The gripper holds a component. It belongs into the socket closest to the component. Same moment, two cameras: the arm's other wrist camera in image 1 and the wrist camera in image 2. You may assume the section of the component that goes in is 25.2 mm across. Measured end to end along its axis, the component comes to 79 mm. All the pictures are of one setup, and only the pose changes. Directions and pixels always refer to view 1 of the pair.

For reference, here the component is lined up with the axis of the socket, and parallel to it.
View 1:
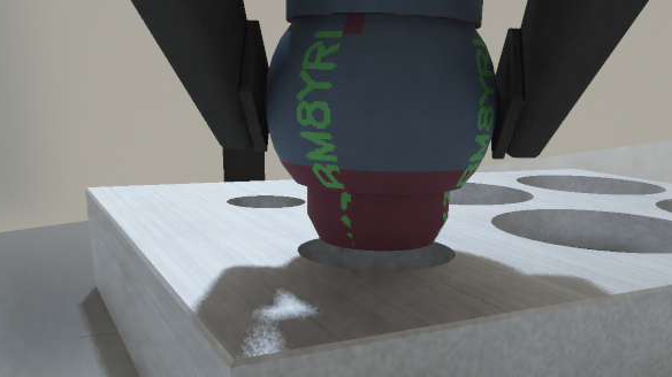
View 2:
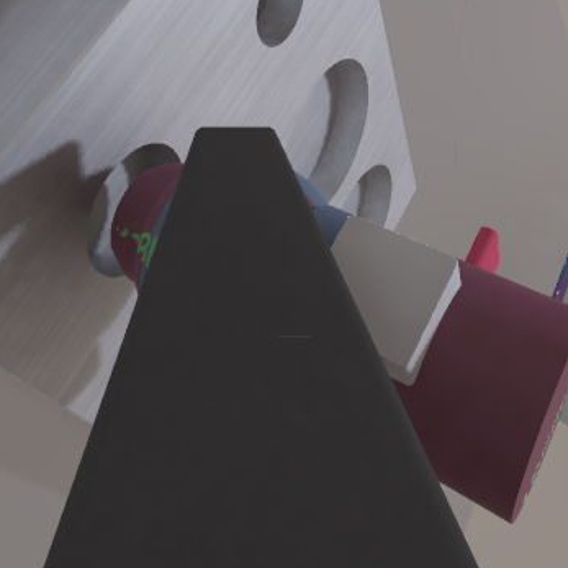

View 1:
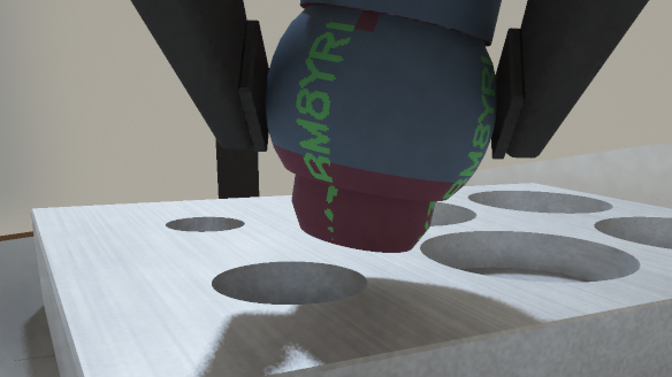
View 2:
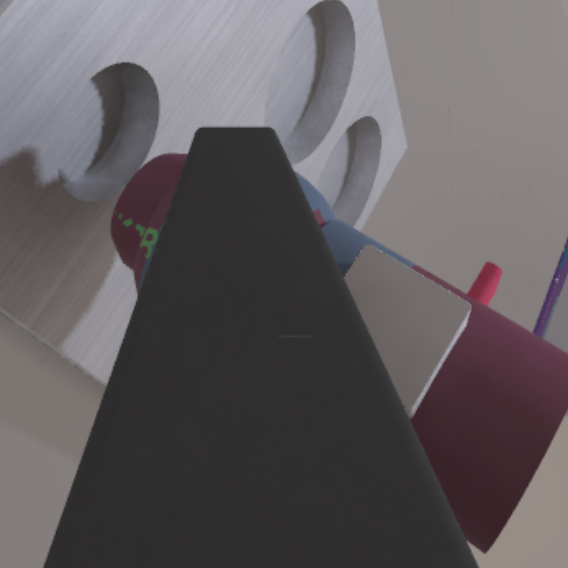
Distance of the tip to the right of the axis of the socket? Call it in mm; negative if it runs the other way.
12.1
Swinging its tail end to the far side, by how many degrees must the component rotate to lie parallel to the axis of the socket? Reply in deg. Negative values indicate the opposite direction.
1
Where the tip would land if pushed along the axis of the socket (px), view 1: (355, 282)
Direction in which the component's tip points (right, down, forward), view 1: [-0.19, 0.93, 0.32]
